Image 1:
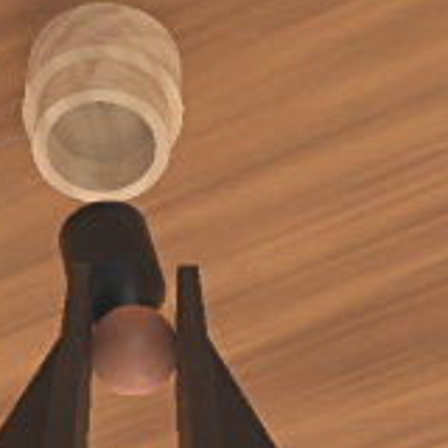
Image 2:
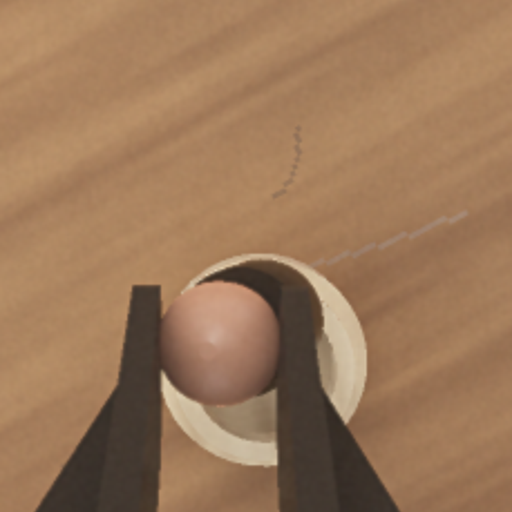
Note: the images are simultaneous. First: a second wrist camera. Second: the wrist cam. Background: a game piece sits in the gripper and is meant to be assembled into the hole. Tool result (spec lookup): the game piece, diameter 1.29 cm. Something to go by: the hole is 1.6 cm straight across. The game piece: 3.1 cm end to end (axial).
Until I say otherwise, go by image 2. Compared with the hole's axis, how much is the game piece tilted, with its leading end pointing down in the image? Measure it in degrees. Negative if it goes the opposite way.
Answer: -1
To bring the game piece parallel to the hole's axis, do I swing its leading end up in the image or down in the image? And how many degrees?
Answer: 1° down
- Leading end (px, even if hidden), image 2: (263,320)
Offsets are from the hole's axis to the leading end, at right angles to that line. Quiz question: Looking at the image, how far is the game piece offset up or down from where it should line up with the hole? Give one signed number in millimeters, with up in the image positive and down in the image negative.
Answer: +6.7 mm
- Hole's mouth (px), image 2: (264,371)
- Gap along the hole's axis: 12.1 mm
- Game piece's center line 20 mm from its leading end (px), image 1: (127,326)
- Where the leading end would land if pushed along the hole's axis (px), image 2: (260,311)
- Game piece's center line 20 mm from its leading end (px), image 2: (228,339)
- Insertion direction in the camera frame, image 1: [0.00, -0.67, 0.74]
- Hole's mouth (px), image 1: (101,147)
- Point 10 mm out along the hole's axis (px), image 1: (99,188)
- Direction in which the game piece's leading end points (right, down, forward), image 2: [0.18, -0.12, 0.98]
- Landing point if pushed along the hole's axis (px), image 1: (104,184)
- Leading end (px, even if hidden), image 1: (102,235)
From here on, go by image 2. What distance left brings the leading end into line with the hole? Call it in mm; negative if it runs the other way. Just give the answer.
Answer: -0.4
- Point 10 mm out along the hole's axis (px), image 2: (266,381)
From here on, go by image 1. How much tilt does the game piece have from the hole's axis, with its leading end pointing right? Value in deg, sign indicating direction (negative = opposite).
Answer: -11
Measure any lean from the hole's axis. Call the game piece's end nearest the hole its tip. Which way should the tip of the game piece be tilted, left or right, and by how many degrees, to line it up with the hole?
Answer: Right, 11 degrees
